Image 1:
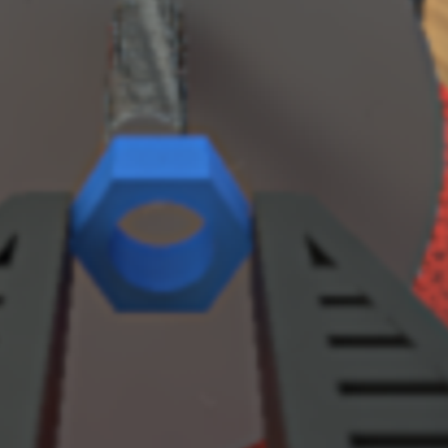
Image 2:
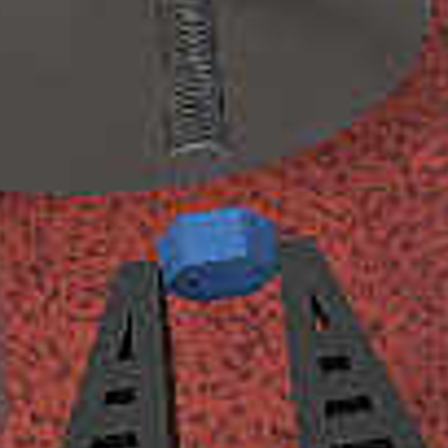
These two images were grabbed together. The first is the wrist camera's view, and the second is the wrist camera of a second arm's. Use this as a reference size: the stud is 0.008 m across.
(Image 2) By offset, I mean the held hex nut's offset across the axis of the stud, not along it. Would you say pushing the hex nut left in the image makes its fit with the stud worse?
No
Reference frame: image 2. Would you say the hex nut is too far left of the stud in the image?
No
